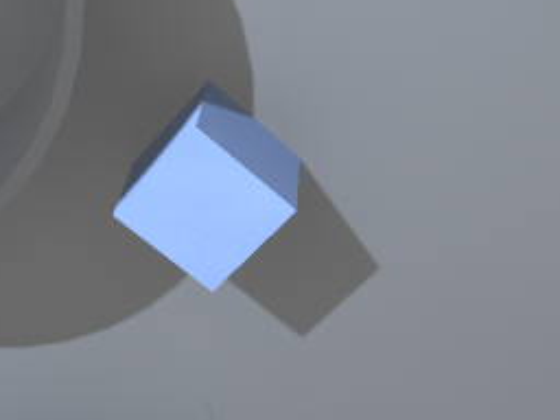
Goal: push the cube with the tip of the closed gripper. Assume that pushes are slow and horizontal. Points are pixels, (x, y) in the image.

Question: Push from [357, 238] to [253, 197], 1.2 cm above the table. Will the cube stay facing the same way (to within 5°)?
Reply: Yes
